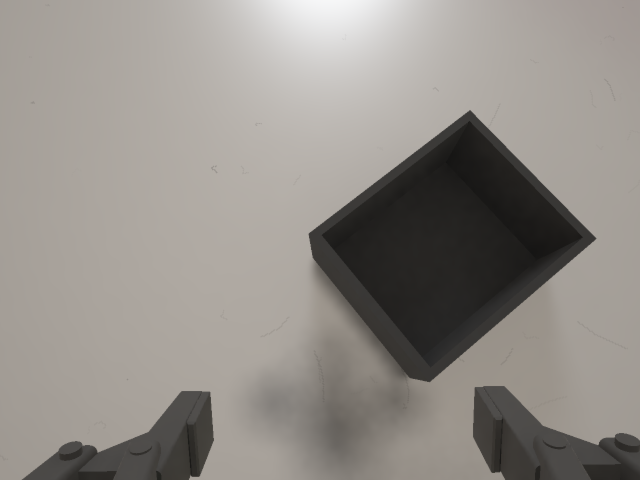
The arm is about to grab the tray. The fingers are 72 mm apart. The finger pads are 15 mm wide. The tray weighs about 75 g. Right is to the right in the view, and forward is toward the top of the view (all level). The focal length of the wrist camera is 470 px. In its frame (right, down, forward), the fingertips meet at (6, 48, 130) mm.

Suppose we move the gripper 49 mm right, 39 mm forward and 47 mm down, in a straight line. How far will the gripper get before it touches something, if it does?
All the way

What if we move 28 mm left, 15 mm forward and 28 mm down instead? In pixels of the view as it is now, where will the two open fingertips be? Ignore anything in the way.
(152, 359) and (362, 355)

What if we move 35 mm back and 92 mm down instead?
(257, 476) and (419, 473)
